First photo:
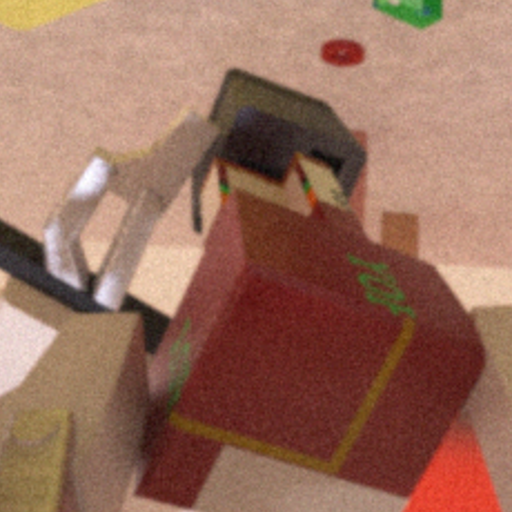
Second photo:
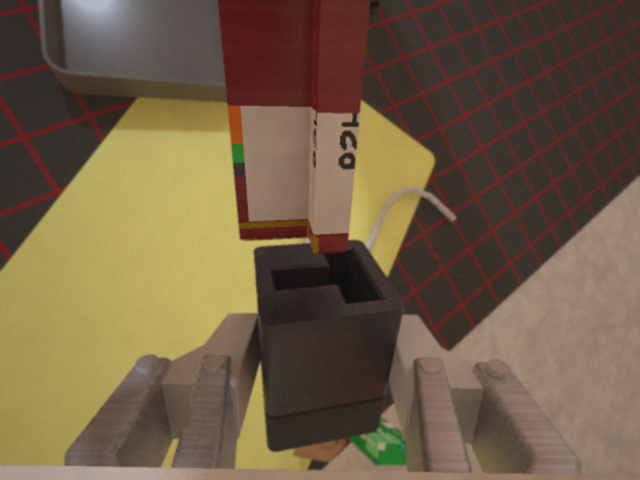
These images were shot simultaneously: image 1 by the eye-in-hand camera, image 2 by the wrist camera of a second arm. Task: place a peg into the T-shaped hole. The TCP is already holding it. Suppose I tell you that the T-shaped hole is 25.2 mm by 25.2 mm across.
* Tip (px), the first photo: (256,189)
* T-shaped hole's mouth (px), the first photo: (280,191)
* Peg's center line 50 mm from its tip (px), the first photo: (283,296)
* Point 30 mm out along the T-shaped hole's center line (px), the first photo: (298,241)
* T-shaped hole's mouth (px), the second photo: (321,273)
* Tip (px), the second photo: (289,233)
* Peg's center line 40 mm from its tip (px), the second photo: (287,52)
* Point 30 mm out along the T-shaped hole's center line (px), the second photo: (327,165)
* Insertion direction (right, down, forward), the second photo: [-0.04, 0.88, 0.48]
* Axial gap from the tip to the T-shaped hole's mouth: 12 mm
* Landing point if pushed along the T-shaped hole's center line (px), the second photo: (289,272)
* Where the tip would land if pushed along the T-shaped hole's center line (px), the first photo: (252,172)
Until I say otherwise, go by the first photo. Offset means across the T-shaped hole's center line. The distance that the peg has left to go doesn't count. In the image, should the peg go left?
No
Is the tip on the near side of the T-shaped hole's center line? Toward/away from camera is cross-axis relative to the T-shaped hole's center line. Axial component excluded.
Yes
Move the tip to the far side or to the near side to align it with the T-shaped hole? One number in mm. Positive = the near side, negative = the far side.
-7
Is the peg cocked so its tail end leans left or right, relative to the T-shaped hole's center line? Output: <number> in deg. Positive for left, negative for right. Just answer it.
0
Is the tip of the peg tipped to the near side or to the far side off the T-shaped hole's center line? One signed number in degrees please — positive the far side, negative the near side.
0
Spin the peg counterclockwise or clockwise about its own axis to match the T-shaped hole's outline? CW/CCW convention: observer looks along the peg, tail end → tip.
Counterclockwise
